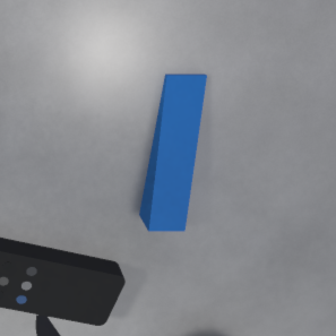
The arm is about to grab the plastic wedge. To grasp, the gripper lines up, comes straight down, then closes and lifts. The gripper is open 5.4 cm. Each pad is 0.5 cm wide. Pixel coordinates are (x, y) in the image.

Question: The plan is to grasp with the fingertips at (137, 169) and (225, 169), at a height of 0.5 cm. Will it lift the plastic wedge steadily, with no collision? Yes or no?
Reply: Yes
